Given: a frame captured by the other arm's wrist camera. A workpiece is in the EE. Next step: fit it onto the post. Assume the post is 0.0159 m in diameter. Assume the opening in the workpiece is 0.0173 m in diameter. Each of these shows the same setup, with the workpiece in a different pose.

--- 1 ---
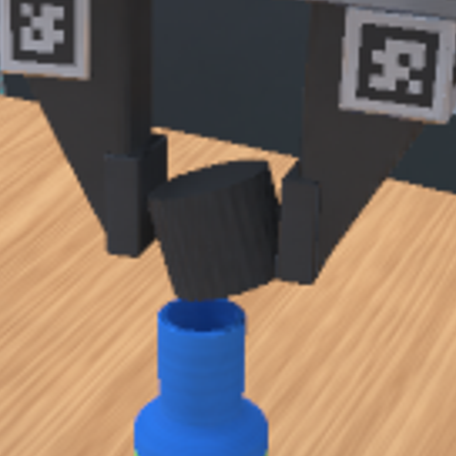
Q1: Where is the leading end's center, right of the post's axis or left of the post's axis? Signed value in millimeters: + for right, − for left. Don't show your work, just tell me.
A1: +6
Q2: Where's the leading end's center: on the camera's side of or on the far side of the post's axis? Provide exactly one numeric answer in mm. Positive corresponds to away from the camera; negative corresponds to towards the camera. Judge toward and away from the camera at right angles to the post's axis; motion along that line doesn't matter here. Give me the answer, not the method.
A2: +2
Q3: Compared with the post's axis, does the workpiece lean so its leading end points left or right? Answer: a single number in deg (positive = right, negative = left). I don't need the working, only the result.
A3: +16
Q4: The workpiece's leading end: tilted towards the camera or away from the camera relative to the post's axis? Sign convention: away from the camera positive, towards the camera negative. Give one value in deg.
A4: -8
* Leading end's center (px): [233, 276]
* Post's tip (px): [201, 314]
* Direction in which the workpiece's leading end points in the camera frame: [0.22, 0.90, 0.38]

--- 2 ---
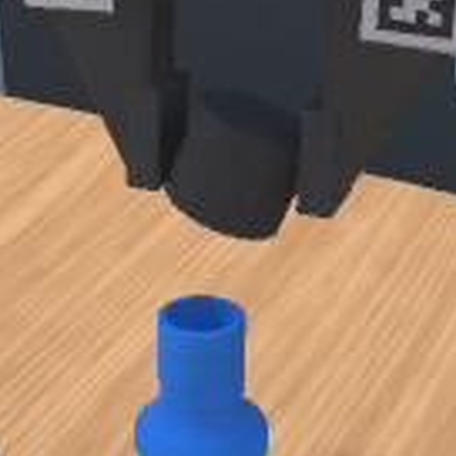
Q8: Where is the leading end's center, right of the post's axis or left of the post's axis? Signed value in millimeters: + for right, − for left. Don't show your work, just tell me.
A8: +3
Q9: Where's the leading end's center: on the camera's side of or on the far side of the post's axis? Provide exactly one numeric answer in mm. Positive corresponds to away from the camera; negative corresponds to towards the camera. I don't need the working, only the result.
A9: +10
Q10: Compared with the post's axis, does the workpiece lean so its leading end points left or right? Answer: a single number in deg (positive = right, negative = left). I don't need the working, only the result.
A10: -20
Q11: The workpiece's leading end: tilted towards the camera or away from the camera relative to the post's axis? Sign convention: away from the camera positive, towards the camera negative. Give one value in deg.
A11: +3
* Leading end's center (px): [222, 206]
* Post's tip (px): [201, 314]
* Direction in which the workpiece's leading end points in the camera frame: [-0.42, 0.79, 0.46]

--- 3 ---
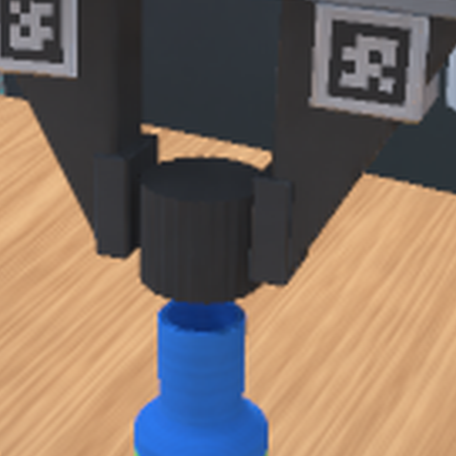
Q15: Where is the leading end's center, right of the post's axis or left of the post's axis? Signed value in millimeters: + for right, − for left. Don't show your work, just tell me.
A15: 0
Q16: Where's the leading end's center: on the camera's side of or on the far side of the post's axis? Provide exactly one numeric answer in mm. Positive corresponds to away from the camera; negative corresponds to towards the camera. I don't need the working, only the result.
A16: 0
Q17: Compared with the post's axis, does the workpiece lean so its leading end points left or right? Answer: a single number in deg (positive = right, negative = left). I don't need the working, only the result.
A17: 0
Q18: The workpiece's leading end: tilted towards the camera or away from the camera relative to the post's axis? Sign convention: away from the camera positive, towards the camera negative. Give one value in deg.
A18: 0
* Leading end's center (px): [202, 275]
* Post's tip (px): [201, 314]
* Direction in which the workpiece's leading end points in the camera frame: [-0.08, 0.87, 0.49]

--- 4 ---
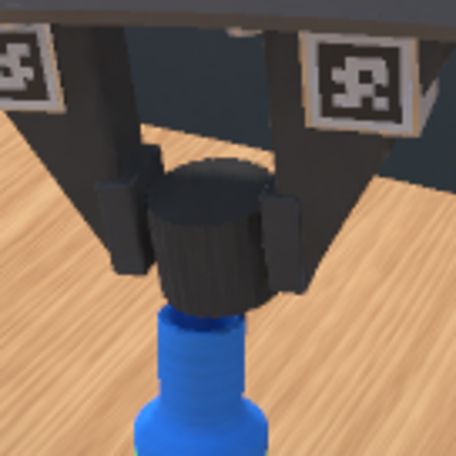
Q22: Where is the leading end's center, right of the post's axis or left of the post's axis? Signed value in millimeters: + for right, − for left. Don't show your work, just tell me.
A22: +4
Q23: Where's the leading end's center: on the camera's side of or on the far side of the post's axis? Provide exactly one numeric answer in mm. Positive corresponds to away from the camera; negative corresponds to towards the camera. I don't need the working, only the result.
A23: -1
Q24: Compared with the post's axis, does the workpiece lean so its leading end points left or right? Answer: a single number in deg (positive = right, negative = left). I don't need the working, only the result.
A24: +8
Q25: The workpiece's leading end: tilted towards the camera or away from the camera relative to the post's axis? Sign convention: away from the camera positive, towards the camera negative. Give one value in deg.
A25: +10
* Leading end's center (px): [223, 279]
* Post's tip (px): [201, 314]
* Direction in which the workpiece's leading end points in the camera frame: [0.04, 0.77, 0.64]
